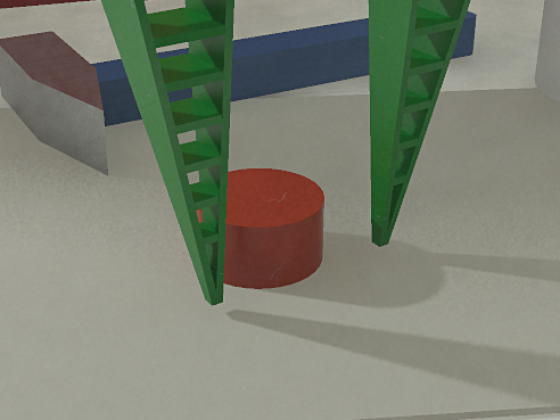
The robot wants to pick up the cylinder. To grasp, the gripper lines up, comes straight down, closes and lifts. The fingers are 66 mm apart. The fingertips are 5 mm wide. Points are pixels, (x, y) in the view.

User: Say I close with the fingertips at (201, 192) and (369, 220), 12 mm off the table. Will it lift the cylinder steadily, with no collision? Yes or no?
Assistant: No
